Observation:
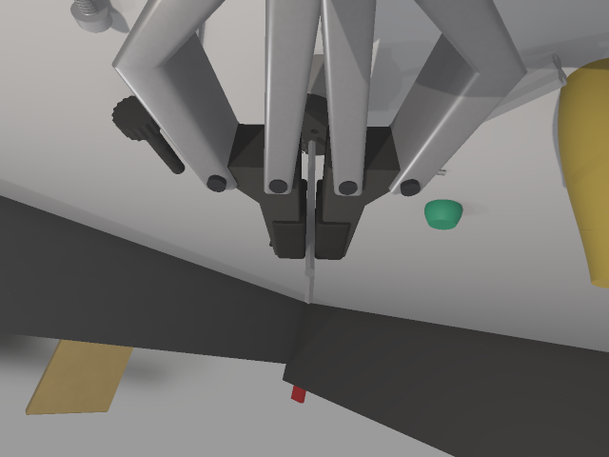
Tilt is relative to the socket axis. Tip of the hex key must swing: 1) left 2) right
2
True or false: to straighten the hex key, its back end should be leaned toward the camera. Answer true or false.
false
